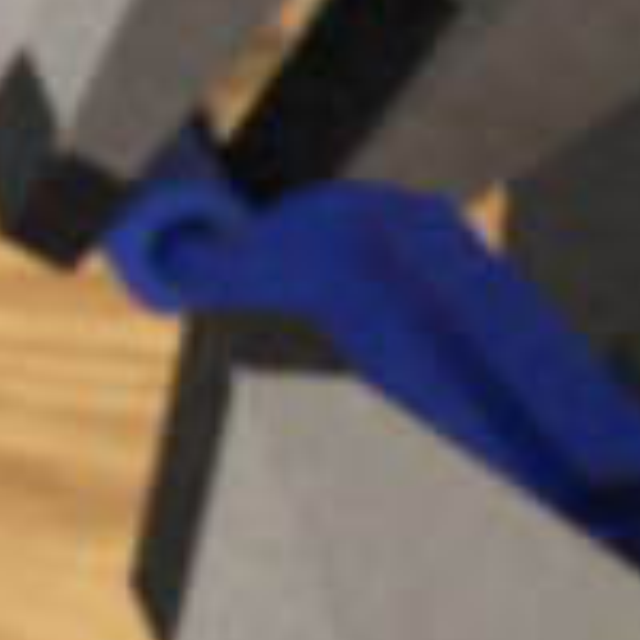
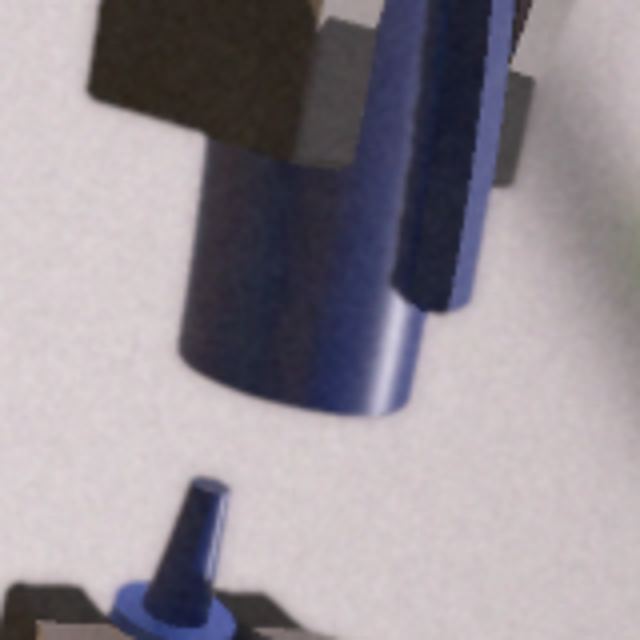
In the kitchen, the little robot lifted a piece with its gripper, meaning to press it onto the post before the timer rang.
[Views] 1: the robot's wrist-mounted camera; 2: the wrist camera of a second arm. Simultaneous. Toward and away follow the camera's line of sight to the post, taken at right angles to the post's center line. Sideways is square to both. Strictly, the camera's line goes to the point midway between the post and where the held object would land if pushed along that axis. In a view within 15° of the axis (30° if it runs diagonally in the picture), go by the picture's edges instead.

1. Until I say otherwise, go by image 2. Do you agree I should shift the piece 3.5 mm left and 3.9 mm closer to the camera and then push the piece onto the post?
Not yet. That move goes the wrong way. Tilt the piece's rear end 2.8 degrees right, pivoting on its leading end. Move the piece 3.5 mm left and 3.9 mm farther from the camera. Then guide it straight on.
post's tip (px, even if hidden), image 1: [232, 318]
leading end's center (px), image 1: [329, 311]
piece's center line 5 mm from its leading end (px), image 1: [363, 357]
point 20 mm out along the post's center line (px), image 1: [349, 492]
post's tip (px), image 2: [210, 484]
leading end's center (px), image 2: [292, 376]
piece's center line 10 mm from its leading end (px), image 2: [320, 215]
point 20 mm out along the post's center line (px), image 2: [277, 189]
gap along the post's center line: 9.6 mm
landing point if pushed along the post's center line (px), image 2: [254, 518]
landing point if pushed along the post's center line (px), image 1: [273, 239]
